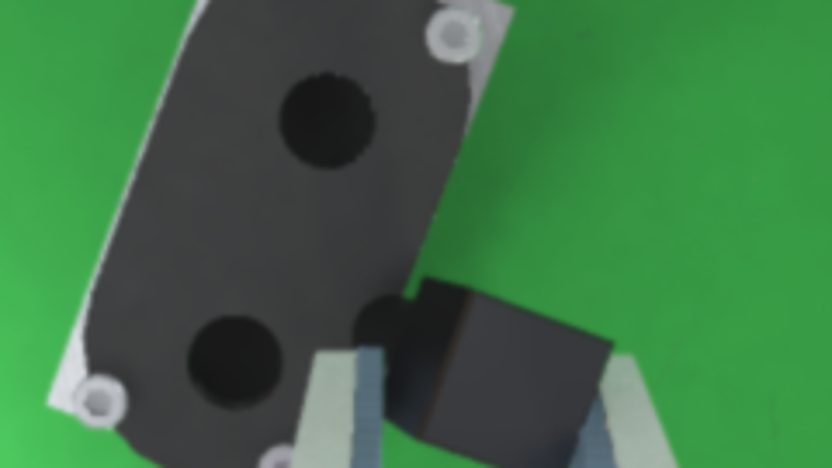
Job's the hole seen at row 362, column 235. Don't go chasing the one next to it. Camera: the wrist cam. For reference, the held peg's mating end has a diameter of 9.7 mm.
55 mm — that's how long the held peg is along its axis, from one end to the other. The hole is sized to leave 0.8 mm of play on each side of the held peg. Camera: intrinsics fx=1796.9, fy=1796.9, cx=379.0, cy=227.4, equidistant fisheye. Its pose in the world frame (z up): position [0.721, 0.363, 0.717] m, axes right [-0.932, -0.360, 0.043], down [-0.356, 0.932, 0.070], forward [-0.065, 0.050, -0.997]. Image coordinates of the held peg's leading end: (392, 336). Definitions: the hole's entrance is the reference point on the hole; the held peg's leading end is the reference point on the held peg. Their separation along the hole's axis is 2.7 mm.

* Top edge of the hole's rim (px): (234, 314)
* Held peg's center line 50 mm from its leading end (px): (504, 385)
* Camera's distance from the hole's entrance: 21.1 cm
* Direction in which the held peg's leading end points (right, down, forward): [-0.19, -0.03, 0.98]
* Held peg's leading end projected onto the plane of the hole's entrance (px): (391, 333)
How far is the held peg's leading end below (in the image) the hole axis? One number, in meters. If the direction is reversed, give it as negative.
-0.0034
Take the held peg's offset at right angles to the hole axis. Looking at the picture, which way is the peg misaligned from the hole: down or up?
Up
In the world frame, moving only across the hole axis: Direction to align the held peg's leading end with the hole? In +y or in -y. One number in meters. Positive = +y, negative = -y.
0.0098
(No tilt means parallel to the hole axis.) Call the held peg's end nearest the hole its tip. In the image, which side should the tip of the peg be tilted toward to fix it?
Right
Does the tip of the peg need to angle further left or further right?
Further right
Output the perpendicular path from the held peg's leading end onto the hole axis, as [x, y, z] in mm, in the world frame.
[15.8, 9.8, 0.0]
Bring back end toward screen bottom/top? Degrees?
Toward screen bottom, 2°
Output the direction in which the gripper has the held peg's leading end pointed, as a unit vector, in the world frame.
[0.12, 0.09, -0.99]
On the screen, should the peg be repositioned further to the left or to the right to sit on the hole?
It should be repositioned further to the left.
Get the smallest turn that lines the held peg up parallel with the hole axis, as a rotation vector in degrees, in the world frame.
[-5, 7, 0]
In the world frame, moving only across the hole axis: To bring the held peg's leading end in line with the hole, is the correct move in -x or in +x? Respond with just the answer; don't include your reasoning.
+x
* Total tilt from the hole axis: 9°
